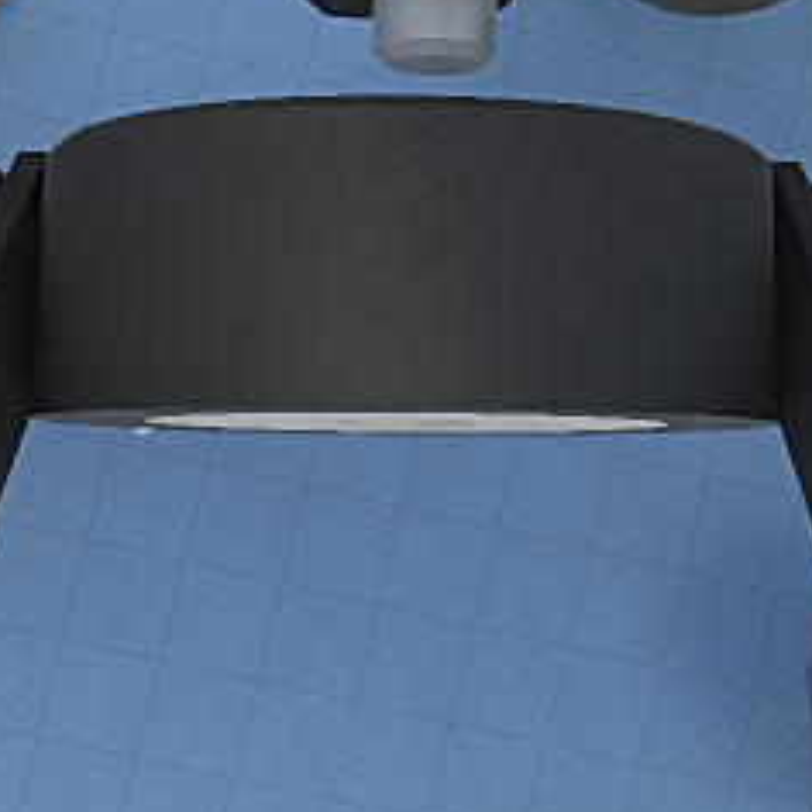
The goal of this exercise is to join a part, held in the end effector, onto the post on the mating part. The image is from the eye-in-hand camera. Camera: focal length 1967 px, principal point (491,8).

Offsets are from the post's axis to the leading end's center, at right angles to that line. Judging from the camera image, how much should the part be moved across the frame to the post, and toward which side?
1.4 mm toward the right
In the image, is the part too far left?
Yes
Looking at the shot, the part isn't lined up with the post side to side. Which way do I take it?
Right
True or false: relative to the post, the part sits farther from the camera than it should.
True
